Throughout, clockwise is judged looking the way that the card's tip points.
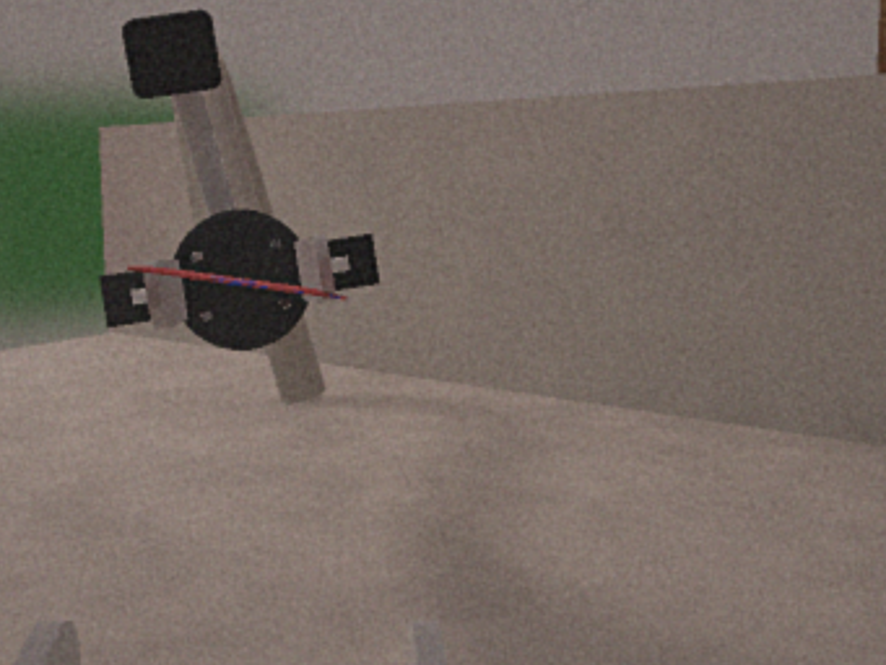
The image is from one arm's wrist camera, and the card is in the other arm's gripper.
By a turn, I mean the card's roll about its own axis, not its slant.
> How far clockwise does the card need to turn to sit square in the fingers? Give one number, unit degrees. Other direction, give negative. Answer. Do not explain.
17
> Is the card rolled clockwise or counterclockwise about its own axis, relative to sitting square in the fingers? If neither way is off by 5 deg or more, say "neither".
counterclockwise
